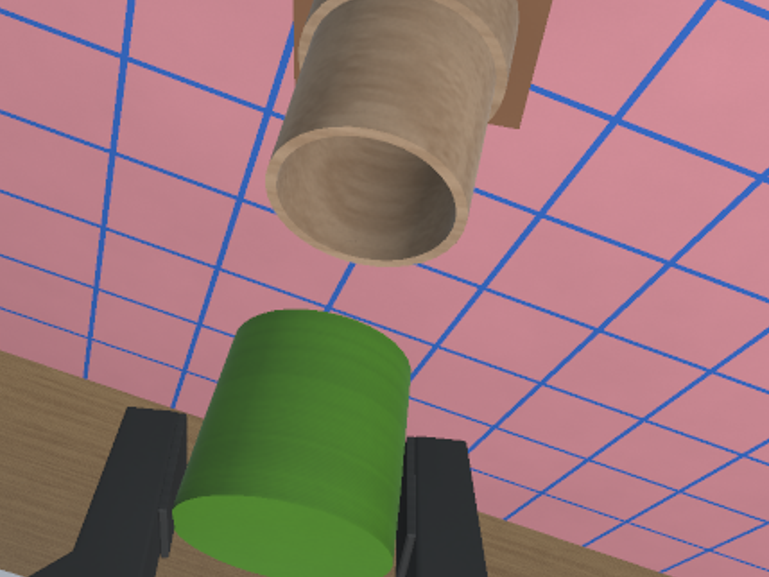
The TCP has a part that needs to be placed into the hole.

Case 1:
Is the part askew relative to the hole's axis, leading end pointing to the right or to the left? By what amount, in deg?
Left, 2°

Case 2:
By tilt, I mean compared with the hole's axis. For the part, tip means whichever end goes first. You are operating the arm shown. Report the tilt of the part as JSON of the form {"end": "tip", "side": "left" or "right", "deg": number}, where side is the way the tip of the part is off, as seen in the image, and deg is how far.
{"end": "tip", "side": "left", "deg": 2}
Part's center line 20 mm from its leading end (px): [295, 475]
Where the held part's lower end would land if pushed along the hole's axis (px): [364, 206]

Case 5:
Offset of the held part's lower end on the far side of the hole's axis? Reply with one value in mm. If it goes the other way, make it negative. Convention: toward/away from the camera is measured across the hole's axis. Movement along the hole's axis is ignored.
+1
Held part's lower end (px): [321, 360]
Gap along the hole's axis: 32 mm
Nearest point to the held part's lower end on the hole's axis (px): [322, 357]
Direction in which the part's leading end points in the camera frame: [0.19, -0.86, 0.47]
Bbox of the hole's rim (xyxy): [276, 136, 456, 260]
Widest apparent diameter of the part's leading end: 180 px
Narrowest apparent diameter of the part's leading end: 90 px
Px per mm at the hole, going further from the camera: 3.8
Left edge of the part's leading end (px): [233, 340]
